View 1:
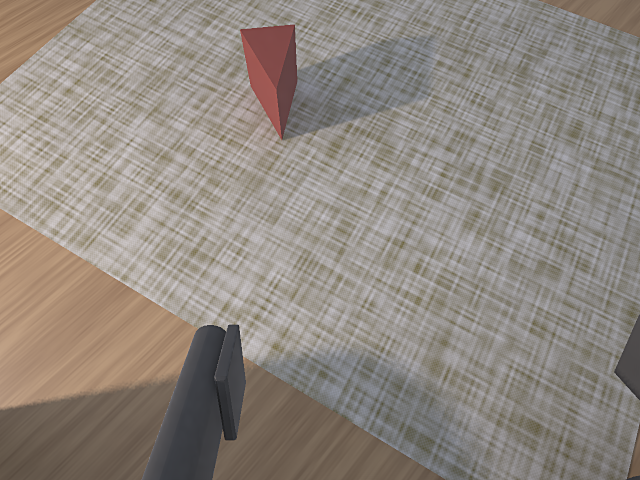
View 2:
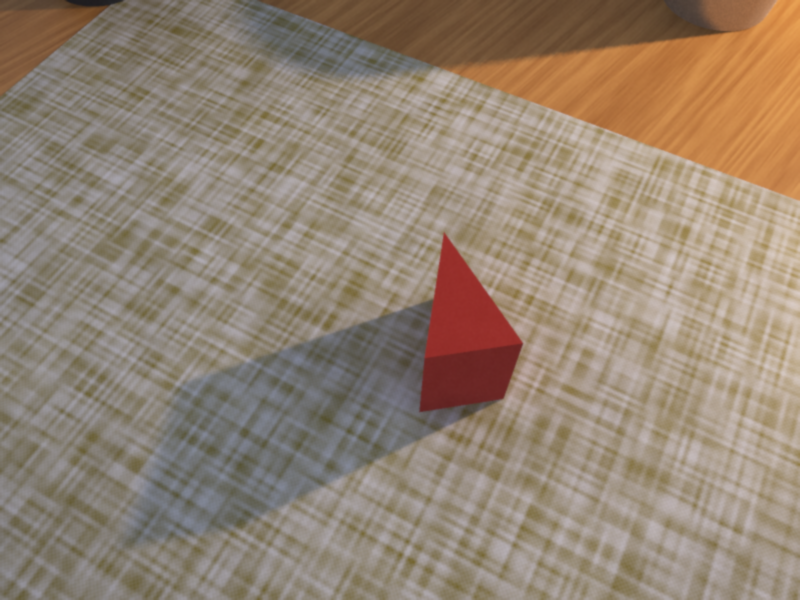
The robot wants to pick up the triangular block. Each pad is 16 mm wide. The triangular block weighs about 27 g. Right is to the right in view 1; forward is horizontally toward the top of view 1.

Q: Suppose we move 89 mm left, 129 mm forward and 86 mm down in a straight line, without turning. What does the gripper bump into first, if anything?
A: Nothing
